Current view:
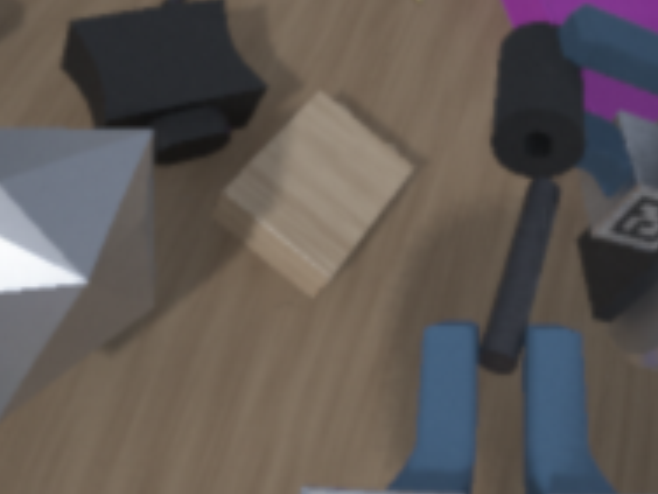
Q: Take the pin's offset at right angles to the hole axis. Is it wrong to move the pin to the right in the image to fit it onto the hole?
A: Yes
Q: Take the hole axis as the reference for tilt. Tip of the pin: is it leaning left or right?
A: Right.
